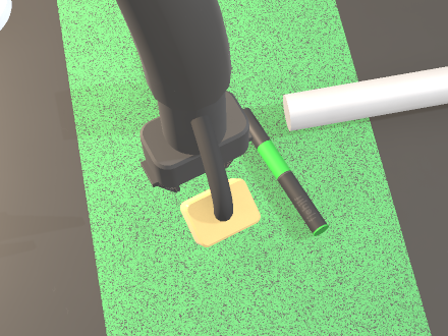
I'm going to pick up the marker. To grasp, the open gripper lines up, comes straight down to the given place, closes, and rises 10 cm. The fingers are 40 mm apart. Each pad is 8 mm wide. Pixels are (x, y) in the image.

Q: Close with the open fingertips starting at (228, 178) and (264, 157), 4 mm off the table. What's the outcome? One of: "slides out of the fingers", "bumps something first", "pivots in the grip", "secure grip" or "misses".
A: bumps something first
